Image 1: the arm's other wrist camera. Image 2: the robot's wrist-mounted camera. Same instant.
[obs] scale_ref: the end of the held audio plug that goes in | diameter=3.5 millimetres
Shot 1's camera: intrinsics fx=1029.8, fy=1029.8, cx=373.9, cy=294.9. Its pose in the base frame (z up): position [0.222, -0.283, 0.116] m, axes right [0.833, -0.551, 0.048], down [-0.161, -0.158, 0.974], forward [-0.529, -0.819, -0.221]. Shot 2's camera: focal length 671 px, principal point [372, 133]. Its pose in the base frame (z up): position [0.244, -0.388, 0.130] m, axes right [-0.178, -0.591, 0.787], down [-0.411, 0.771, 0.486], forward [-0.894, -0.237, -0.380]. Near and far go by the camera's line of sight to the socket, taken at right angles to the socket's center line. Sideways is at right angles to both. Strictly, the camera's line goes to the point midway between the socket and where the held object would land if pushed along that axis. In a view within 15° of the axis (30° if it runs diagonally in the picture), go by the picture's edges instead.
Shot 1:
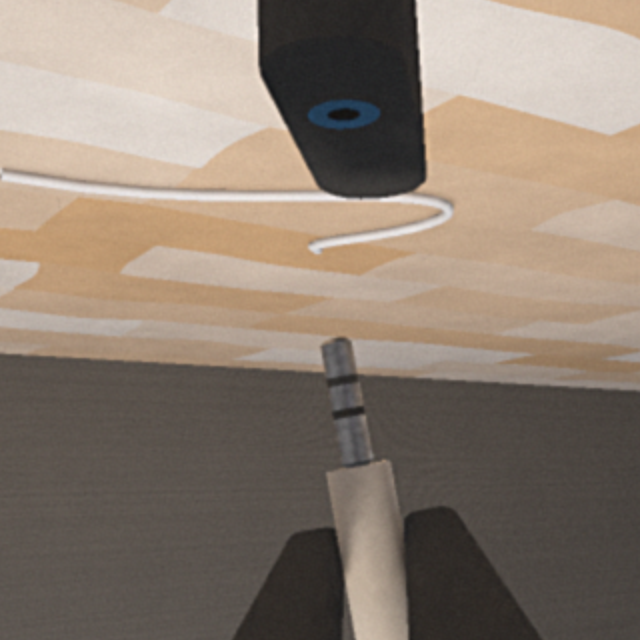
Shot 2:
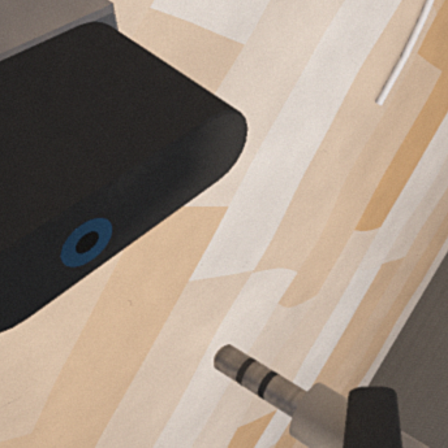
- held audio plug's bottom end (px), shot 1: [335, 339]
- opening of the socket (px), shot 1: [343, 114]
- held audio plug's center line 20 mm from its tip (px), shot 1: [368, 522]
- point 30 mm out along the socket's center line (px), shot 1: [355, 376]
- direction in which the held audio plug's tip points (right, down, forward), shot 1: [-0.18, -0.97, 0.14]
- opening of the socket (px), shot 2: [87, 242]
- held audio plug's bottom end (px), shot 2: [220, 354]
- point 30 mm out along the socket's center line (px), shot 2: [237, 373]
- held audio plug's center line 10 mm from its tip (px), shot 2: [280, 392]
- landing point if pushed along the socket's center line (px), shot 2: [96, 246]
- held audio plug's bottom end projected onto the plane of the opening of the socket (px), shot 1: [326, 119]
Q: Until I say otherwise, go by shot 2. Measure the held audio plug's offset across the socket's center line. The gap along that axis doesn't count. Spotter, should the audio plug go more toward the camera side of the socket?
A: Yes
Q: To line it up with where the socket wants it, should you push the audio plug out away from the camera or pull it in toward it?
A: Pull in
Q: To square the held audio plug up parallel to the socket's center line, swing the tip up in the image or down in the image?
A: up
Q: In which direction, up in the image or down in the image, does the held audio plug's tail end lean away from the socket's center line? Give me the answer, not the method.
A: up
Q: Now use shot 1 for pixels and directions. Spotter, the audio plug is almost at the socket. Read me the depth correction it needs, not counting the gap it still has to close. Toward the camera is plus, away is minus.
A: +1 mm
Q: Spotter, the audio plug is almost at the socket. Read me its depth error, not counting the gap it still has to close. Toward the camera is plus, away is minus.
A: -1 mm
